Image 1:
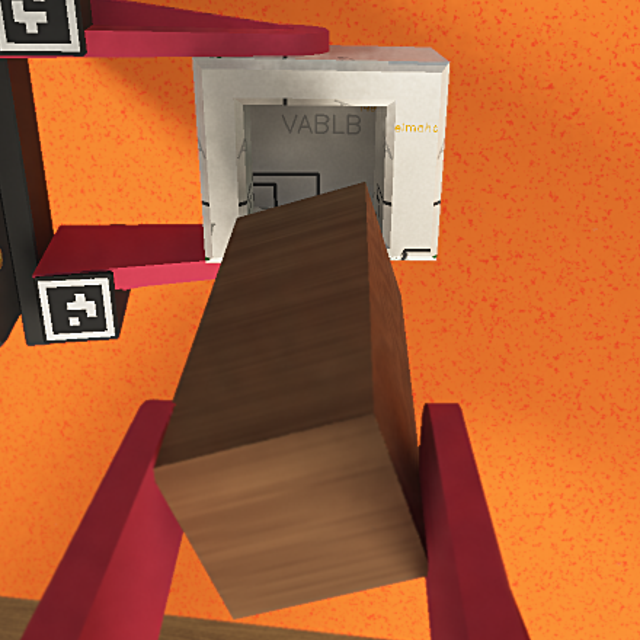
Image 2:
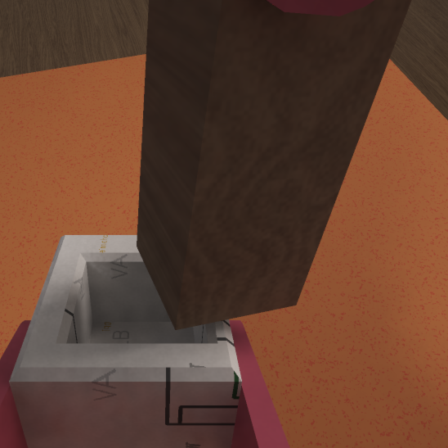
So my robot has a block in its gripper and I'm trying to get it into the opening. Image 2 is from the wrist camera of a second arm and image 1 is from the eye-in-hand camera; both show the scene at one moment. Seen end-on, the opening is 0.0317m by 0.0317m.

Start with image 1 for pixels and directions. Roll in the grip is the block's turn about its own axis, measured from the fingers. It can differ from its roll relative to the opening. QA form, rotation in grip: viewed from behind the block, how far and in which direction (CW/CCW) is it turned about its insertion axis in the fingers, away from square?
18.1° CCW
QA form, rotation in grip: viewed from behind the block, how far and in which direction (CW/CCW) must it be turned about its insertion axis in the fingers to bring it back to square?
18.1° CW
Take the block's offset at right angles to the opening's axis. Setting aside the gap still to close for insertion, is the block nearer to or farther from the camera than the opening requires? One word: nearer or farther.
farther
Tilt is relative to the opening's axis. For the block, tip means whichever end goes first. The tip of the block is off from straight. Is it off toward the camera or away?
toward
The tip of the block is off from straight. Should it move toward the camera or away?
away
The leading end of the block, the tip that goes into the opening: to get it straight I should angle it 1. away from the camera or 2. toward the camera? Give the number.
1
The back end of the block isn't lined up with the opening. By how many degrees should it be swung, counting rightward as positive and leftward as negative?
+4.3°
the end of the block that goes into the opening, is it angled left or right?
right
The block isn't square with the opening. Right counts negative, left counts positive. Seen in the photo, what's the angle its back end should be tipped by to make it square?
-4.3°
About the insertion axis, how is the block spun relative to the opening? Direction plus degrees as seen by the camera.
CCW 18.1°
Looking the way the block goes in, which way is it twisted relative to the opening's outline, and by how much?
Counterclockwise, 18.1°
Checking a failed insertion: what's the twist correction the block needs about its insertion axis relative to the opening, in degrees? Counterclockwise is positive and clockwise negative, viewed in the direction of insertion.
-18.1°
